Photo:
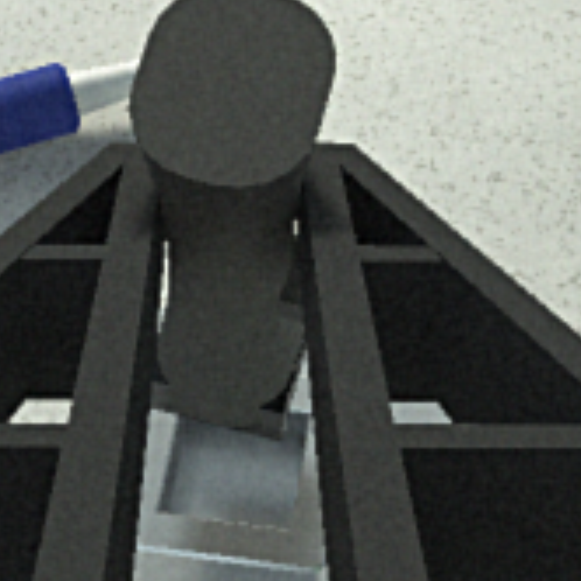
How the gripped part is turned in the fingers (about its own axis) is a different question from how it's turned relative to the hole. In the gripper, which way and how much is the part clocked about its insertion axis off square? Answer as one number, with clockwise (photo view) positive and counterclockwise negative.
15°

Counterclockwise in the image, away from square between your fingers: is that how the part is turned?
No

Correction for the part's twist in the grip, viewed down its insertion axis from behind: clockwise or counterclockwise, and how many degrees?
Counterclockwise 15°

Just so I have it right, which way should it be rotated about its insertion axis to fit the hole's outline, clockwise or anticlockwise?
Anticlockwise

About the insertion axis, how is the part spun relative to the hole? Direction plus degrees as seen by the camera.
CW 5°

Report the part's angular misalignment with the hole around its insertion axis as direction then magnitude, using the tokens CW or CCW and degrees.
CW 5

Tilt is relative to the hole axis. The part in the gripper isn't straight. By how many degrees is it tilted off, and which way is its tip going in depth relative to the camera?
11°, tip away from the camera

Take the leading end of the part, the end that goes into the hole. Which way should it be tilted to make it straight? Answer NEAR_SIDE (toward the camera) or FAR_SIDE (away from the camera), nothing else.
NEAR_SIDE

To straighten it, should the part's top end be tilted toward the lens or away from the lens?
Away from the lens, 11 degrees.

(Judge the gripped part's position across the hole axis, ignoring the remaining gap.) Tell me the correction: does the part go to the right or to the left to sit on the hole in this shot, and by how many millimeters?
To the left, 1.1 millimeters

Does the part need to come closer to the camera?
Yes.

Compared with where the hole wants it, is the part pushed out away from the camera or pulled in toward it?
Pushed out

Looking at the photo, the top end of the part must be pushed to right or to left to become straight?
left

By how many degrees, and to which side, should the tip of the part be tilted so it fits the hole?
3° to the right
